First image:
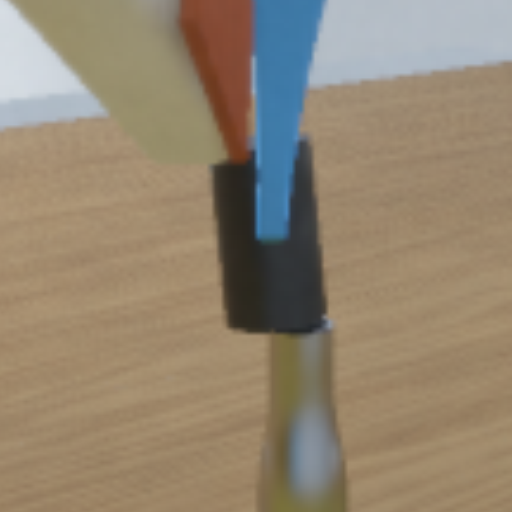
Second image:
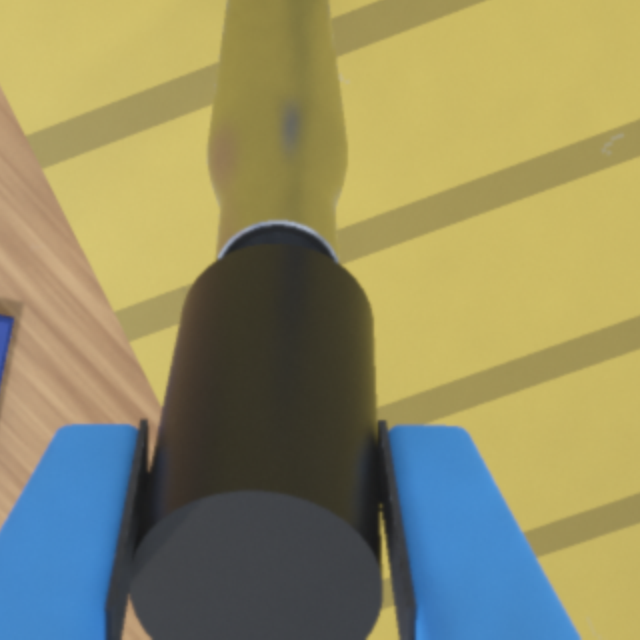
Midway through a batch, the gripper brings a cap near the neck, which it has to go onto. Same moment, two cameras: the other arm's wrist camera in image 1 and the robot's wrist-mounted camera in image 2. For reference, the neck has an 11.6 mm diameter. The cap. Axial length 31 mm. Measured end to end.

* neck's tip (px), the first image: [300, 323]
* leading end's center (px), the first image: [276, 319]
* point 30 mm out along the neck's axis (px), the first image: [298, 154]
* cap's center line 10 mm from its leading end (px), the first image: [271, 262]
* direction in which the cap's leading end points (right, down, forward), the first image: [0.08, 0.99, 0.12]
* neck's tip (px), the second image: [277, 279]
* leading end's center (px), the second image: [277, 324]
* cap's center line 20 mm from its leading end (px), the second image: [265, 477]
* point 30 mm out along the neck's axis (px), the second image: [277, 490]
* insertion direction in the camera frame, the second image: [-0.02, -0.31, 0.95]
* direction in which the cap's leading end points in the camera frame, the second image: [0.03, -0.39, 0.92]
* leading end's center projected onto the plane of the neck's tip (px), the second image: [277, 319]
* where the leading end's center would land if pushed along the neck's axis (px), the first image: [276, 324]
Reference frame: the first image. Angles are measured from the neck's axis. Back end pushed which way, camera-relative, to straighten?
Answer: Toward the camera.
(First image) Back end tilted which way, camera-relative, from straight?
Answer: Away from the camera.
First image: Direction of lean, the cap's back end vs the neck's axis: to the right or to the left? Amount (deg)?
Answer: left, 5°
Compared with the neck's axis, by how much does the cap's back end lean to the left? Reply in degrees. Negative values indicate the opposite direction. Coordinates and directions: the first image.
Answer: 5
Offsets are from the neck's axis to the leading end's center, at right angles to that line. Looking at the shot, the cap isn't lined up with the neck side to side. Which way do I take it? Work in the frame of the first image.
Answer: Right
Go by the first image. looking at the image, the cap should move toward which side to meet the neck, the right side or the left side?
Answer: the right side
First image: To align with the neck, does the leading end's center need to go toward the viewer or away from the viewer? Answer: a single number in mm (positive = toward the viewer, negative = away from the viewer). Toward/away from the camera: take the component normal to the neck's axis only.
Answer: 0.0
